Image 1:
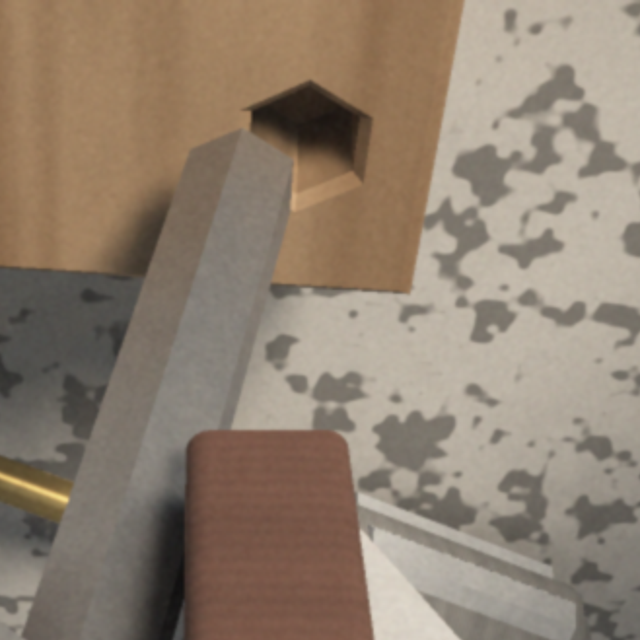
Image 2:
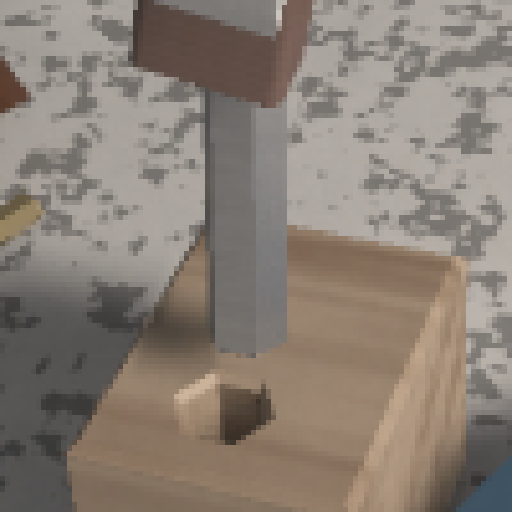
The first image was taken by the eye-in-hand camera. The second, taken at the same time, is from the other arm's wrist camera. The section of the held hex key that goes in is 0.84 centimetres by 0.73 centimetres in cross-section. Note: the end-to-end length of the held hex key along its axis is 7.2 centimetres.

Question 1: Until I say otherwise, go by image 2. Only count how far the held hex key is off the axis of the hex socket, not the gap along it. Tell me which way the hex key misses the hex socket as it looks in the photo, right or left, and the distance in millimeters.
Right, 3 millimeters
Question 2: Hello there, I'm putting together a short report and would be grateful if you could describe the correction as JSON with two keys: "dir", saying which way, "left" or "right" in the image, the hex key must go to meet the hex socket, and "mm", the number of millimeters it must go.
{"dir": "left", "mm": 3}
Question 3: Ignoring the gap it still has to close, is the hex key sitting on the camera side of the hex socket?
No
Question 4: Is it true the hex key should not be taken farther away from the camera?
Yes
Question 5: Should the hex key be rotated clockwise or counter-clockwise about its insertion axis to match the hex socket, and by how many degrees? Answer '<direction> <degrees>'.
clockwise 3
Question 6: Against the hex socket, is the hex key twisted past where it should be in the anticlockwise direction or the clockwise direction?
anticlockwise
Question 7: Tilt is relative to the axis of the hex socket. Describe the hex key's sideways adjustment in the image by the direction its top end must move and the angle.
Left, 3°
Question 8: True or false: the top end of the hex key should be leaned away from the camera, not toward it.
False
